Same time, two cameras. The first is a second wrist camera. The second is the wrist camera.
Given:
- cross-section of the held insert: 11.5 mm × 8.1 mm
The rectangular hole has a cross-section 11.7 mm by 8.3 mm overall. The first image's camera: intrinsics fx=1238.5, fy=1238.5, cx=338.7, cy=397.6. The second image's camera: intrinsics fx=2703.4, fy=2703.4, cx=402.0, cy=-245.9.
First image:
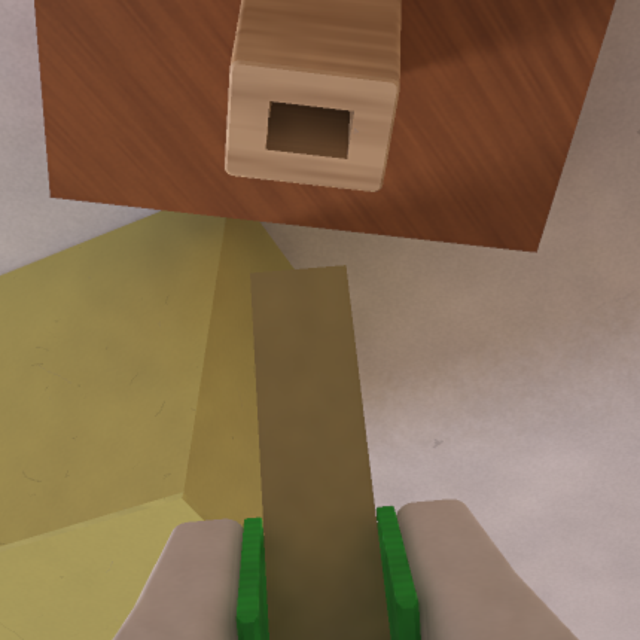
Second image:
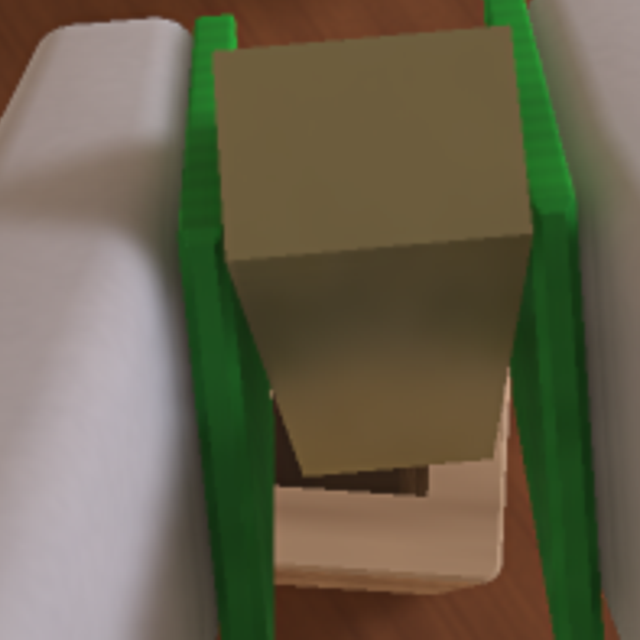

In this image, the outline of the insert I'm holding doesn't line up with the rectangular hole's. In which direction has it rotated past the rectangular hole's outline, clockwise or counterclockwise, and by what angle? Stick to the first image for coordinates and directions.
Counterclockwise, 8°.

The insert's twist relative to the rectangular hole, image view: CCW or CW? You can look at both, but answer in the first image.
CCW

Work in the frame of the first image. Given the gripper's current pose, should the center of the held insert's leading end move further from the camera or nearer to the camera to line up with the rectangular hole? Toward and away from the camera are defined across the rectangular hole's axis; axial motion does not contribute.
Further

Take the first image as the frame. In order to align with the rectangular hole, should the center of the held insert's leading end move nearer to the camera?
No

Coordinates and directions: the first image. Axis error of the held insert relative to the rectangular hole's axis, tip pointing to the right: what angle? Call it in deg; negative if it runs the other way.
-7

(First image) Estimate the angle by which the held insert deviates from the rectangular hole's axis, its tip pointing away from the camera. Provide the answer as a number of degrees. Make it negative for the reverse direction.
-2
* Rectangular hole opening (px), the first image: [309, 130]
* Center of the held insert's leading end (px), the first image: [300, 292]
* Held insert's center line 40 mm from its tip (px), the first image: [324, 578]
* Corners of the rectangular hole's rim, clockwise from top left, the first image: [269, 101], [354, 111], [347, 159], [265, 149]
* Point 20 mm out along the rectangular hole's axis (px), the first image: [300, 224]
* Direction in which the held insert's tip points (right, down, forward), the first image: [-0.08, -0.78, 0.62]
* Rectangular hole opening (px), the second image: [351, 432]
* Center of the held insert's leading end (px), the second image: [392, 400]
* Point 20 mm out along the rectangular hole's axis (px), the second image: [381, 406]
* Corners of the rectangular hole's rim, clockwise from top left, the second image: [275, 368], [434, 380], [427, 497], [266, 485]
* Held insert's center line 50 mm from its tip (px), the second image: [378, 235]
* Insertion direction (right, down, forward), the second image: [-0.12, 0.32, 0.94]
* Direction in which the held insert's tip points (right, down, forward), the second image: [0.01, 0.37, 0.93]
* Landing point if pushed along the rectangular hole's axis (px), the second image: [340, 445]
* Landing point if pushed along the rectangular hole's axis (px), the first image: [314, 125]
